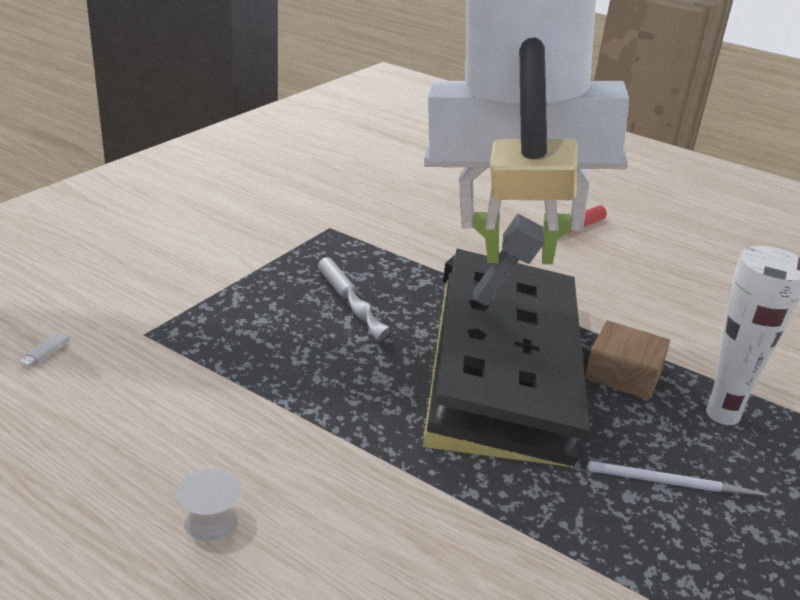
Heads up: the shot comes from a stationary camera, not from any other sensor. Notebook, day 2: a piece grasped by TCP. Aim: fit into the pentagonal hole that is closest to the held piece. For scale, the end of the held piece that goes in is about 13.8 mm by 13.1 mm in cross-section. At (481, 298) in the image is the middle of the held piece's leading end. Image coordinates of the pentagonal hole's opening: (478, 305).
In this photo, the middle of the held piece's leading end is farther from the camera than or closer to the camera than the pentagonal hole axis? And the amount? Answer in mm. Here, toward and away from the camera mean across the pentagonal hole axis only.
Closer, 1 mm
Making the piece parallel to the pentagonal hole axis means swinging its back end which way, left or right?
Left
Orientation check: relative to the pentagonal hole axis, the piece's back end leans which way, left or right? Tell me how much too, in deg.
Right, 16 deg
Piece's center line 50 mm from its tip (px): (520, 242)
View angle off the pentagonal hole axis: 59 deg
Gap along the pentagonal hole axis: 6 mm
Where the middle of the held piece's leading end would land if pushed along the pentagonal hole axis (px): (478, 305)
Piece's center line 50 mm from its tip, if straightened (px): (500, 234)
